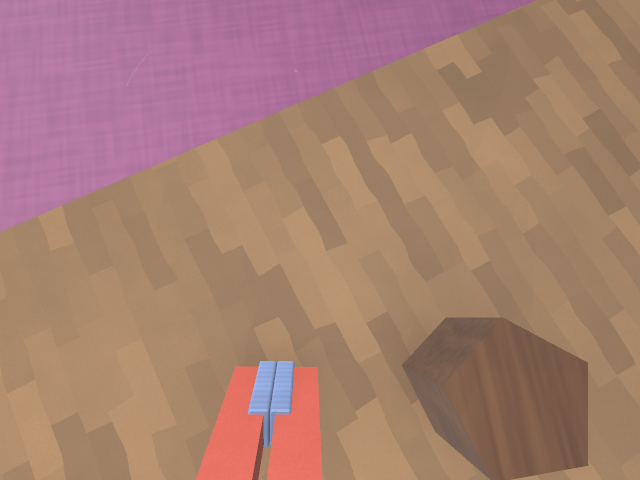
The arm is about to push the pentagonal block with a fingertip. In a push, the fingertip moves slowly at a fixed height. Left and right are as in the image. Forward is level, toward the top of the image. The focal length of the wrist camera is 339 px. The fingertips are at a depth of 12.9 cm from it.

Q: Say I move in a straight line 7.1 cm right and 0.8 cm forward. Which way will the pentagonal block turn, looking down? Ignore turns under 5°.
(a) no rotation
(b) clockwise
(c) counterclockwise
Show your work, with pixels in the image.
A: The push goes from (277, 376) to (457, 352).
In the image, it goes mostly right.
The center of mass is at (484, 385). Projected to the push's height, it's at (465, 378).
The push's line passes above the center of mass.
Pushing right, above the center of mass, turns it clockwise.
Answer: b

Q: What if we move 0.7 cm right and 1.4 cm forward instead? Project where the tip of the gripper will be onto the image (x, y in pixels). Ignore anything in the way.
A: (296, 338)

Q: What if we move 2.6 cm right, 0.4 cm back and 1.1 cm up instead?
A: (350, 393)

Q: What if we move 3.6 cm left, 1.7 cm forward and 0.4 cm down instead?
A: (188, 328)
